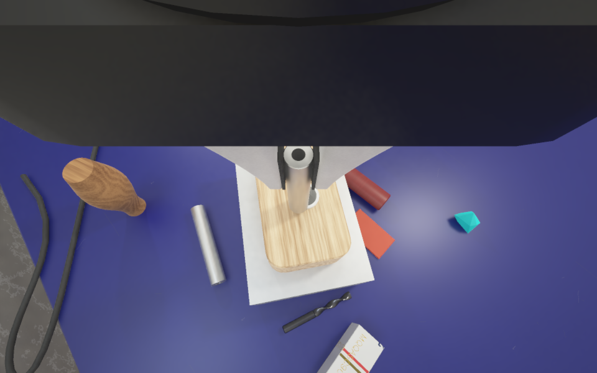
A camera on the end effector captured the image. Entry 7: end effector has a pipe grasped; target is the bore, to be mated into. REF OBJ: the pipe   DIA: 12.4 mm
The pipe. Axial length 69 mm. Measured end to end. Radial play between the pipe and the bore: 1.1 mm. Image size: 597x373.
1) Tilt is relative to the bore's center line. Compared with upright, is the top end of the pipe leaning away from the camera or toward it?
toward

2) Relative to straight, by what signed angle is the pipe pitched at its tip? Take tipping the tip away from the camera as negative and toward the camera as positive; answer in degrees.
-4.2°

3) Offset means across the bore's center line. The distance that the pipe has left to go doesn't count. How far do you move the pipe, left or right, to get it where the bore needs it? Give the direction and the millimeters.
3.7 mm right

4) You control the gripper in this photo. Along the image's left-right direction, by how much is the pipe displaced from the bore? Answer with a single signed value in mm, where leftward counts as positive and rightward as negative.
+3.7 mm

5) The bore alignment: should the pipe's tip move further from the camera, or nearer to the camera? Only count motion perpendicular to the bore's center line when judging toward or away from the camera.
further

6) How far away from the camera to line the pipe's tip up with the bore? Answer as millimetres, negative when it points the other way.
7.2

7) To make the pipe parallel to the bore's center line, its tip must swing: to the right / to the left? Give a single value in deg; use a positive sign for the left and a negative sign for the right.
1.8

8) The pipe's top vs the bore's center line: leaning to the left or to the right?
left

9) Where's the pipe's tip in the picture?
[298, 204]

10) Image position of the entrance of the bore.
[305, 195]

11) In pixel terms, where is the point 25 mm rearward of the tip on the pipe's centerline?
[298, 191]

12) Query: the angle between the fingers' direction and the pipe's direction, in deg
0.1°

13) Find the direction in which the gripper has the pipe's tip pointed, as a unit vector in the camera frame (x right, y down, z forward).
[0.00, 0.35, 0.94]

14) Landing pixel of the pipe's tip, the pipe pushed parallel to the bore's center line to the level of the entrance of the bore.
[298, 204]

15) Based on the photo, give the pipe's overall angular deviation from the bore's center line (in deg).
4.6°
